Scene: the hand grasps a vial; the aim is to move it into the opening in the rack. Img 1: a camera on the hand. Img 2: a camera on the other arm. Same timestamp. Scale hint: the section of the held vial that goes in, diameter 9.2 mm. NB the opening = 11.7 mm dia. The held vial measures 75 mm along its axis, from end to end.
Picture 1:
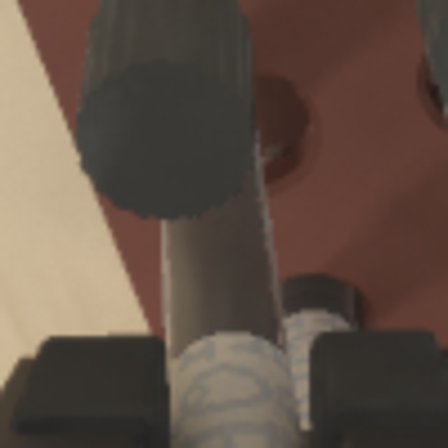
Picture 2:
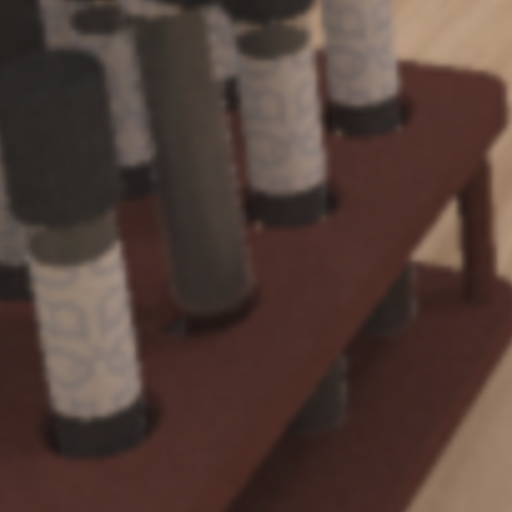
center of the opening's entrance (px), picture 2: (202, 301)
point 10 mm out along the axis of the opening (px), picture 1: (253, 190)
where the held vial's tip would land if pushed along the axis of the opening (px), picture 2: (216, 321)
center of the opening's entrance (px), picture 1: (251, 136)
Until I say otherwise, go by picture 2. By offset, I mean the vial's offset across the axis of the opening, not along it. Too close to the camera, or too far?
Too close.
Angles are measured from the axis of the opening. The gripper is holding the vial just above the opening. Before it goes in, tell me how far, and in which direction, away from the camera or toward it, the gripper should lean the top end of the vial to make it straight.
2 degrees, toward the camera
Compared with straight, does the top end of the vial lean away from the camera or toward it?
away
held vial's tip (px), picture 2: (213, 294)
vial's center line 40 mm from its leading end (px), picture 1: (232, 409)
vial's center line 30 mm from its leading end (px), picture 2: (174, 57)
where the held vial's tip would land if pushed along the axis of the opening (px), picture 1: (207, 117)
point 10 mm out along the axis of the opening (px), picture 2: (193, 227)
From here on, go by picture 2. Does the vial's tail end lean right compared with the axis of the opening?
no
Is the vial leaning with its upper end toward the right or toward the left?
Its upper end is leaning toward the left.
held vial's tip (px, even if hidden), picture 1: (207, 136)
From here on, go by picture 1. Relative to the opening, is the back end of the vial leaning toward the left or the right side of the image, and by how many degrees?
Toward the right side, 3 degrees
